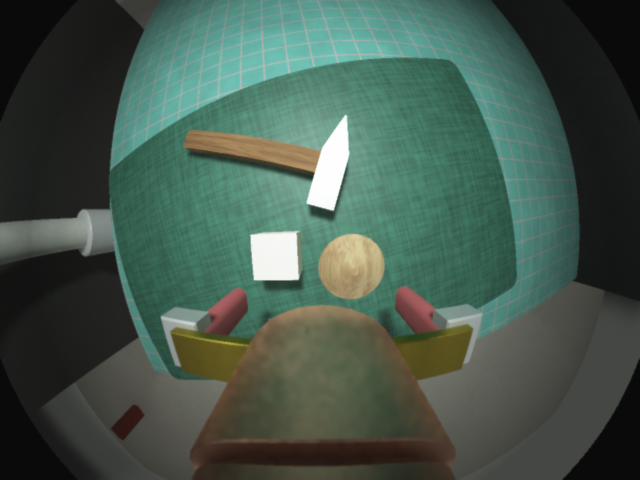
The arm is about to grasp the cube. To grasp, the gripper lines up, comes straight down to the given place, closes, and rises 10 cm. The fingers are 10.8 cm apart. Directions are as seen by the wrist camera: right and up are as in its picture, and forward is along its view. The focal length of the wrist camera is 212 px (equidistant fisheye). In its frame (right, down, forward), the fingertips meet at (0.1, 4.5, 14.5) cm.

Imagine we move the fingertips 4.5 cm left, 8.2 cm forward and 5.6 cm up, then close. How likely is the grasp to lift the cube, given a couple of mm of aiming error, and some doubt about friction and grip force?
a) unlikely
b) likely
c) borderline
c

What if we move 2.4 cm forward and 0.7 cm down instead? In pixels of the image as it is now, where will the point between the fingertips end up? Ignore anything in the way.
(321, 302)

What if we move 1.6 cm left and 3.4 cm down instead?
(300, 345)

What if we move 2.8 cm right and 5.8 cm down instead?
(357, 369)

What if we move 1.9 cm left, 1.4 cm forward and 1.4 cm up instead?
(297, 279)
